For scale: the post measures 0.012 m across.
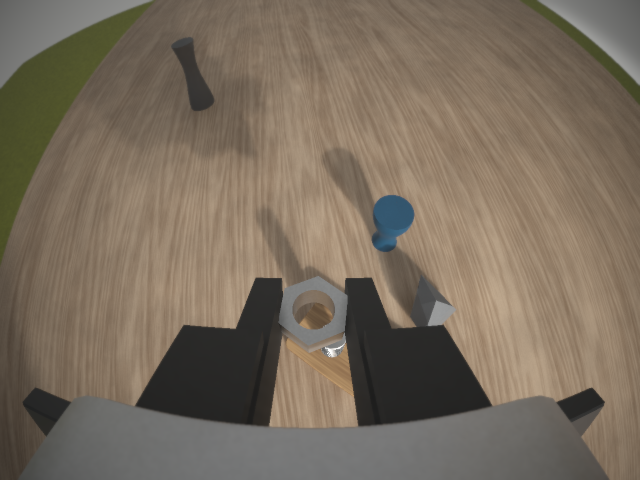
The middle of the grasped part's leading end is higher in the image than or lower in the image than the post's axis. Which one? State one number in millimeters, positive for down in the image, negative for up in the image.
-0.4
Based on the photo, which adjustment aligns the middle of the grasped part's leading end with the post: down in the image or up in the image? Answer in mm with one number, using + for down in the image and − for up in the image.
0.4
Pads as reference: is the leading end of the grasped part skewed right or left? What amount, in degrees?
0.0 degrees
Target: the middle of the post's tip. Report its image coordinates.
(333, 335)
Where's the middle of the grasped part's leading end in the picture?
(313, 320)
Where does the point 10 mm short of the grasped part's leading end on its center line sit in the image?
(313, 309)
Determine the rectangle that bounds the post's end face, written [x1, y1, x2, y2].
[319, 322, 347, 349]
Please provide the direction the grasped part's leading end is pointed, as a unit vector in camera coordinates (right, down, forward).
[0.00, 0.58, 0.82]
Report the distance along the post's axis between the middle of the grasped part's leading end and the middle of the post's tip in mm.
Hard to tell from nearly end-on: probably 27 to 40 mm. A look from the side would help.
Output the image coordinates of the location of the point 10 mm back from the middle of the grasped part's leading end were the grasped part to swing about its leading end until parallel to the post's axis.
(312, 312)
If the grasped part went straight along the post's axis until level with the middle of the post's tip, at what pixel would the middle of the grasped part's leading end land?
(316, 335)
